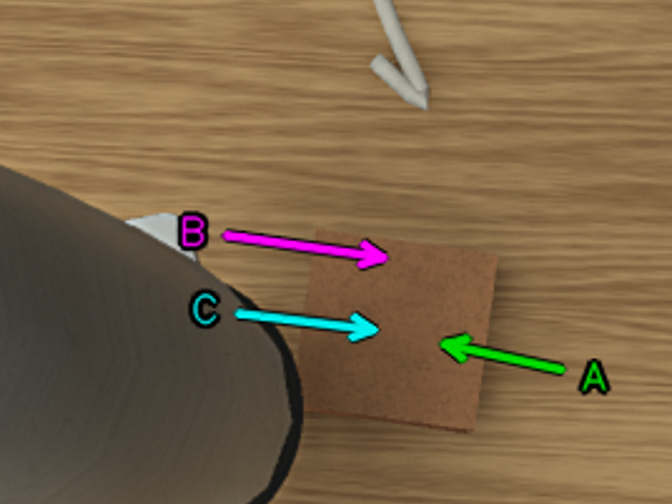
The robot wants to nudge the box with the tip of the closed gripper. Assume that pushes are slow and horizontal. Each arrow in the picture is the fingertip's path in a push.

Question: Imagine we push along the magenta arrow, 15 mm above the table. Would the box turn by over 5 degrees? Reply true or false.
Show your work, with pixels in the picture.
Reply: The push goes from (227, 235) to (382, 257).
In the picture, it goes mostly right.
The center of mass is at (392, 333).
The push's line passes above the center of mass.
Pushing right, above the center of mass, turns it clockwise.
Answer: true
